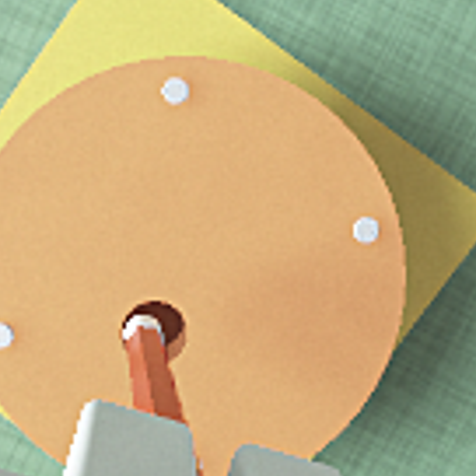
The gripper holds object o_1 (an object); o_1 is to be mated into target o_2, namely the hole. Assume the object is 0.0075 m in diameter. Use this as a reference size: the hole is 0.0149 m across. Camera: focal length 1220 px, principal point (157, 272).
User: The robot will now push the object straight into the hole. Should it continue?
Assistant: No. Move the object 3 mm right and 5 mm down in the image. Then slide it straight in.
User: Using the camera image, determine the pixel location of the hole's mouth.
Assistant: (155, 333)
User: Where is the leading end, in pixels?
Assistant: (142, 331)
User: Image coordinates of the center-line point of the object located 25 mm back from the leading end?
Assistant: (147, 352)
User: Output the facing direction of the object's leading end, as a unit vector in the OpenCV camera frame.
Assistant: [-0.05, -0.11, 0.99]
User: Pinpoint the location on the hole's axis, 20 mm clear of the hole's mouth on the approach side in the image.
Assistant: (156, 351)
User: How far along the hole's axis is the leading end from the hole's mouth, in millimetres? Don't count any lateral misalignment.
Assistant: Hard to tell when looking along the axis: roughly 7 to 36 mm. A look from the side would help.
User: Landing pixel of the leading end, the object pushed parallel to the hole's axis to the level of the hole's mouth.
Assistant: (142, 310)
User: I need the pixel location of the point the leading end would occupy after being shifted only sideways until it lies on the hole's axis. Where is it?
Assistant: (156, 357)
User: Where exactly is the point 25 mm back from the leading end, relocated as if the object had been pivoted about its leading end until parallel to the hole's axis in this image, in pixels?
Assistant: (143, 357)
